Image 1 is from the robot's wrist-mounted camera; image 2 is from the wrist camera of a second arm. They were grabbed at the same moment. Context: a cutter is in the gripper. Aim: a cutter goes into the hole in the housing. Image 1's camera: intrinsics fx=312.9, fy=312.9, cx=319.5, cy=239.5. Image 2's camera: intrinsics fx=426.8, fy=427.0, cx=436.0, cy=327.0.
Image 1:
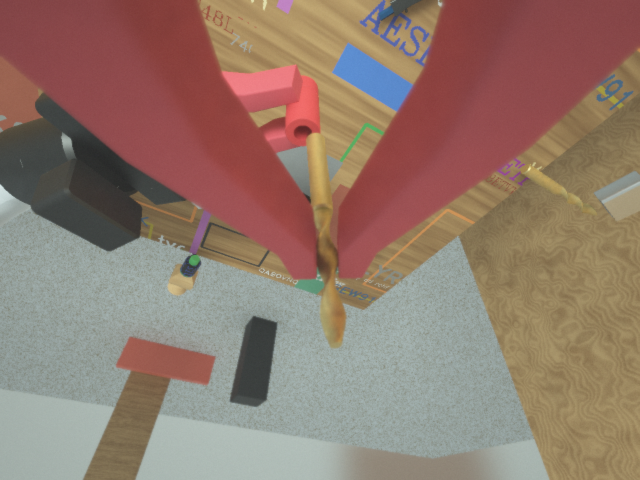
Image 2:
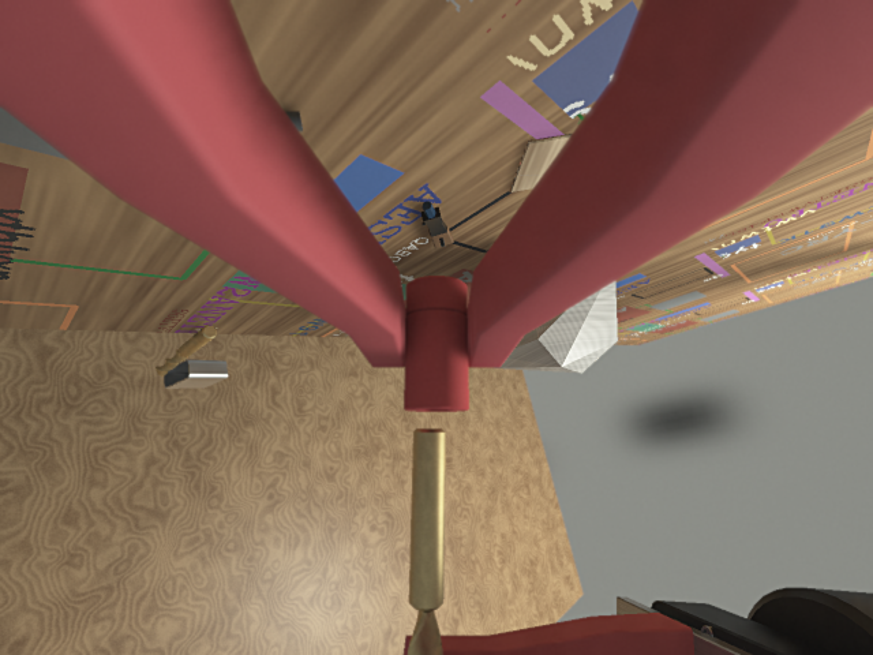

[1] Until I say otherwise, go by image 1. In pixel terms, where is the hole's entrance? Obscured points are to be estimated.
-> [302, 133]

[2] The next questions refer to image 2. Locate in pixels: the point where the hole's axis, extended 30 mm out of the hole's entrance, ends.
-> [436, 534]

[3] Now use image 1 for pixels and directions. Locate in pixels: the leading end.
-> [315, 139]

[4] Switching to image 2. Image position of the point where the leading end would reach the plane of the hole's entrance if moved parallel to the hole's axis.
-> [429, 411]

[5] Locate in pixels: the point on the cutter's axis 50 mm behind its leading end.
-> [425, 635]

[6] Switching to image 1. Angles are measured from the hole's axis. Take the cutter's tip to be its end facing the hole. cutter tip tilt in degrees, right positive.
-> -2

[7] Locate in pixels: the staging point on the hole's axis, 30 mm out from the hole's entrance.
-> [303, 179]

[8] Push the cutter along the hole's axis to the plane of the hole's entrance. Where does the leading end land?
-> [315, 132]

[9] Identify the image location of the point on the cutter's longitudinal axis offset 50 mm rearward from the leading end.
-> [324, 225]

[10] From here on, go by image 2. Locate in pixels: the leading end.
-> [429, 428]

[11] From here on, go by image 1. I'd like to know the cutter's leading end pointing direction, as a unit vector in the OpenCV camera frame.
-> [-0.08, -0.85, 0.52]

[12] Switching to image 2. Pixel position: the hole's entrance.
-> [436, 410]

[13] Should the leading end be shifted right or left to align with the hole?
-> Right

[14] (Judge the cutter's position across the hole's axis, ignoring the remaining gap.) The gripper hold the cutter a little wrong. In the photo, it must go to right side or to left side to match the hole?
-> Right side

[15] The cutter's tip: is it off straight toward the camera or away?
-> Toward, by 2°.

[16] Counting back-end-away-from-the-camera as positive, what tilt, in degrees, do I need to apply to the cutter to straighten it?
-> -2 degrees
